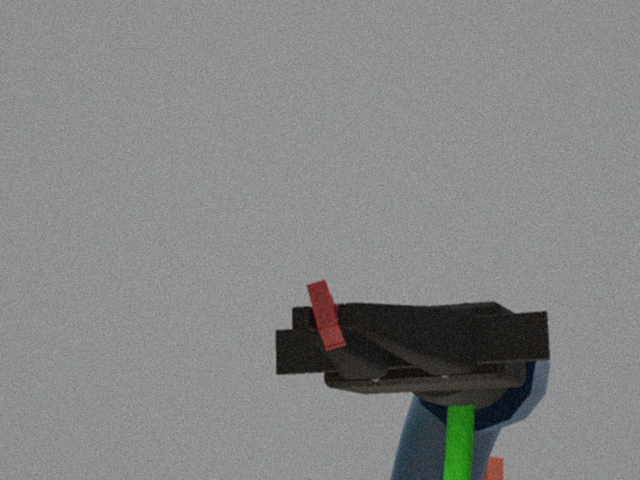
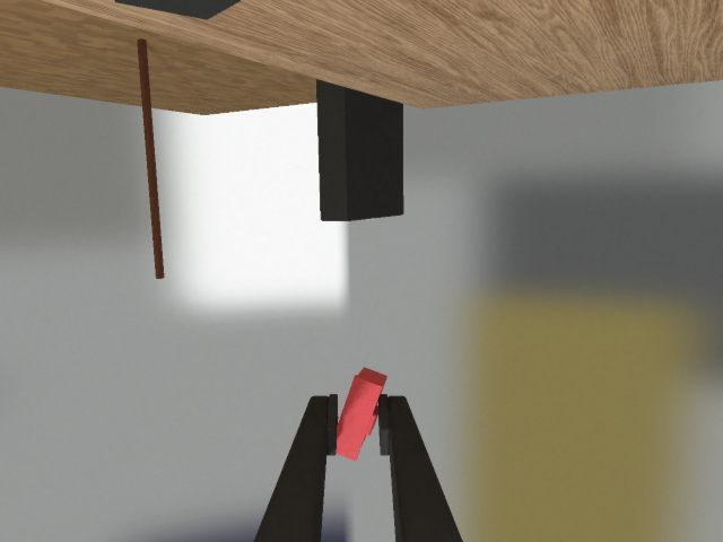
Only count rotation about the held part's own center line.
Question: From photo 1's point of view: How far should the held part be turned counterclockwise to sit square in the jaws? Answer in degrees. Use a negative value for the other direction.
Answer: -19
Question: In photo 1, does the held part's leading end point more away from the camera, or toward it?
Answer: toward
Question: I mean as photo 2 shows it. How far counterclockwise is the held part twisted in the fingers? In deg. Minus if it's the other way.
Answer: -19
